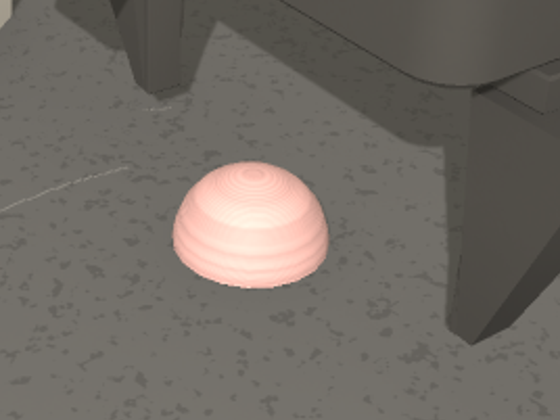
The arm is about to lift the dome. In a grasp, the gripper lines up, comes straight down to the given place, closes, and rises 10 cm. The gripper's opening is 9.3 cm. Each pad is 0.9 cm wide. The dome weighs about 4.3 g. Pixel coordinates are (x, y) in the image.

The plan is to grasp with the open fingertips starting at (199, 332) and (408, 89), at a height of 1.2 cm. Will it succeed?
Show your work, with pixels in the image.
Way in: clear.
The fingers overlap it by 0.1 cm from their tips.
They meet a corner or a slope.
That's too steep for friction to hold.
Answer: No
